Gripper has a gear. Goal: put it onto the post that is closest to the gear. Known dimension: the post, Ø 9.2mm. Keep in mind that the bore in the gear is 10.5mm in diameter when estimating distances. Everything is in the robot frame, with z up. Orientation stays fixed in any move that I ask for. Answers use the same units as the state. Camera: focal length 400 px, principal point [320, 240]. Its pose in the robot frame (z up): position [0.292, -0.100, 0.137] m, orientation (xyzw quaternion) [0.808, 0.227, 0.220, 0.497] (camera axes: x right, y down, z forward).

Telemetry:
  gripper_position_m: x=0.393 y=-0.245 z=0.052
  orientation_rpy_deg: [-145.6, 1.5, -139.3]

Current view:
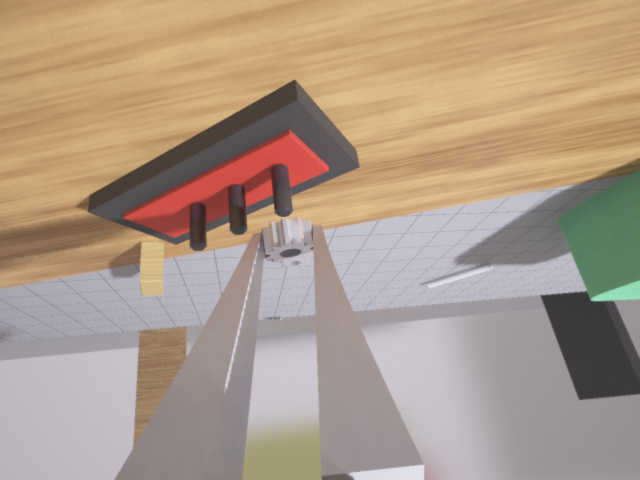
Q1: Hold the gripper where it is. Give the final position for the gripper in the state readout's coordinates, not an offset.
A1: x=0.393 y=-0.245 z=0.052
